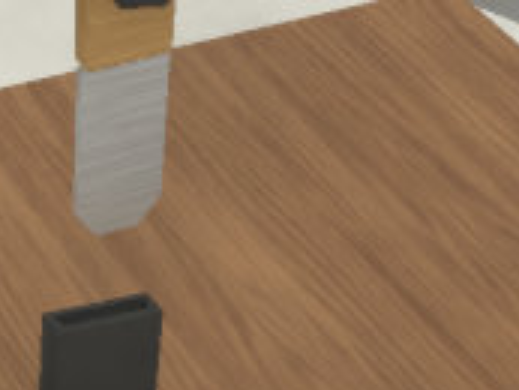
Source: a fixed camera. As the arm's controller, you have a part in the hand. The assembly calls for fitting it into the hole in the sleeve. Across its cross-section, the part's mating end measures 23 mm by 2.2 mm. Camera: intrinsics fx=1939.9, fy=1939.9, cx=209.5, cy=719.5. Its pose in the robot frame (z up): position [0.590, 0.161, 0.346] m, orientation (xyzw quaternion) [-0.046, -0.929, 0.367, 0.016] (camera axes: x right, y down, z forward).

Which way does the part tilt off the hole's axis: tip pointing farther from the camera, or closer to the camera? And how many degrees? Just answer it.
farther, 10 deg

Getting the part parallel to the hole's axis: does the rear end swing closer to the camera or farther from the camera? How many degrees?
farther, 10 deg

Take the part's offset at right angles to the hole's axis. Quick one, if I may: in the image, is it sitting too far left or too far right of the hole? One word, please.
right

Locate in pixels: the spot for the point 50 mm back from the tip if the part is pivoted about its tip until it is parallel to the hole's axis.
(128, 38)

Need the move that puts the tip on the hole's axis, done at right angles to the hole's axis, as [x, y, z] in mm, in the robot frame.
[2.1, 0.6, 0.2]

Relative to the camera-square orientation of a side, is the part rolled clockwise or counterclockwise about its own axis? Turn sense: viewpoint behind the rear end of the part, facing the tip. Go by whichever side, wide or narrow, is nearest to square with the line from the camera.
counterclockwise

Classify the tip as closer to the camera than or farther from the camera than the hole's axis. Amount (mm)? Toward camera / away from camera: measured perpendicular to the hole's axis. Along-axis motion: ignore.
farther, 0.8 mm

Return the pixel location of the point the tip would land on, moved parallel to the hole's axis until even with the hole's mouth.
(111, 310)

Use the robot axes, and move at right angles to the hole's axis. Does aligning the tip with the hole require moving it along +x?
yes

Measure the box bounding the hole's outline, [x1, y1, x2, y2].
[53, 297, 151, 326]

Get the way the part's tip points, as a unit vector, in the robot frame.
[0.06, -0.13, -0.99]

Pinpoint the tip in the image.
(116, 228)

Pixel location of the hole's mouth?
(103, 311)

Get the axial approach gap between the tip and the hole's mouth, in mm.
23.8 mm

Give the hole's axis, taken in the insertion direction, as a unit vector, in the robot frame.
[0.10, 0.04, -0.99]

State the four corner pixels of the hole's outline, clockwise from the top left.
(53, 316), (143, 297), (151, 307), (62, 326)

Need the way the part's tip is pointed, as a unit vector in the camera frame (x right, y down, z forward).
[-0.07, 0.58, 0.81]
